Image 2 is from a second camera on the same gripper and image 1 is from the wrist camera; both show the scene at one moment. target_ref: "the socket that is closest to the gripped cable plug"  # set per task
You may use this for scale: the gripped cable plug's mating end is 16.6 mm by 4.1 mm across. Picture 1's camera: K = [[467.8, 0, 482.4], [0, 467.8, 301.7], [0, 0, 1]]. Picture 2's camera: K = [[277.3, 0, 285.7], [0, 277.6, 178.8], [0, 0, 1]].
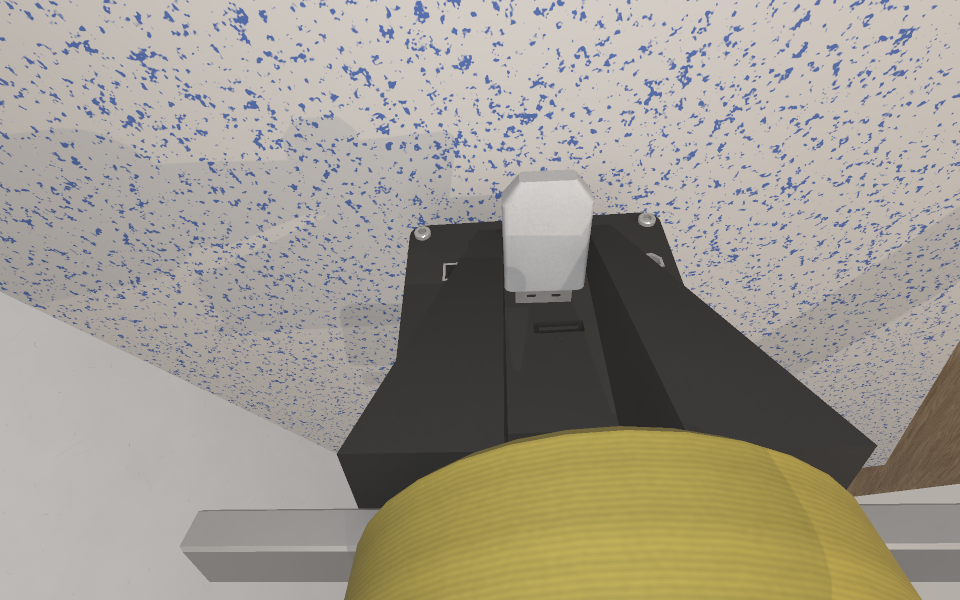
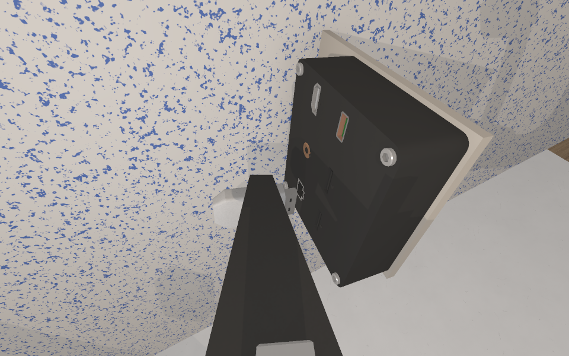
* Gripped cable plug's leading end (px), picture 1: (542, 298)
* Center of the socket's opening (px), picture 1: (558, 326)
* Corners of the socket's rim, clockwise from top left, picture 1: (533, 322), (582, 319), (584, 331), (534, 333)
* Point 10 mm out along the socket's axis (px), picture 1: (560, 309)
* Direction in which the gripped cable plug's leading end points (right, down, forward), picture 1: [0.06, 0.71, 0.70]
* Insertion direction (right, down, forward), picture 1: [0.06, 0.61, 0.79]
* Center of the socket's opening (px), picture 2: (328, 180)
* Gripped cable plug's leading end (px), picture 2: (294, 201)
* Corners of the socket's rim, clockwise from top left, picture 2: (329, 166), (333, 171), (327, 194), (323, 189)
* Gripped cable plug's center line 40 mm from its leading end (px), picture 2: (217, 210)
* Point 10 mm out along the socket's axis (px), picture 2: (311, 184)
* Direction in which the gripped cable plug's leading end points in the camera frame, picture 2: [0.96, -0.10, 0.24]
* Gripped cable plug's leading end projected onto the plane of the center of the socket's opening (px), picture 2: (328, 193)
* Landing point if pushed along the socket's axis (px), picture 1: (540, 335)
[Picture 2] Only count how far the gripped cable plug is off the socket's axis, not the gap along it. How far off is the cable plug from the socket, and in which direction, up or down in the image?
7 mm down
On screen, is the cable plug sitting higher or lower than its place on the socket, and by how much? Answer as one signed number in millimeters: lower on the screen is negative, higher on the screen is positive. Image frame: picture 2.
-7 mm
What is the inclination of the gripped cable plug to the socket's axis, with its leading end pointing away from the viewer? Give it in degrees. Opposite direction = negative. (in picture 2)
-4
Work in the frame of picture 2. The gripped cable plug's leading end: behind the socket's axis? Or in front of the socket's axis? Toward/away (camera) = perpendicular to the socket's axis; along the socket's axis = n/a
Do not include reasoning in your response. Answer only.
Behind
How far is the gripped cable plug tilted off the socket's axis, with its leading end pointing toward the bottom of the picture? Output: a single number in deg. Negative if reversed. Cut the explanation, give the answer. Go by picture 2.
+6
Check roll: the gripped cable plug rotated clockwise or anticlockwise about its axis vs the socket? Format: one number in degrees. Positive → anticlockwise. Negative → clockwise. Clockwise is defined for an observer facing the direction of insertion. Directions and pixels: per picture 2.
-2
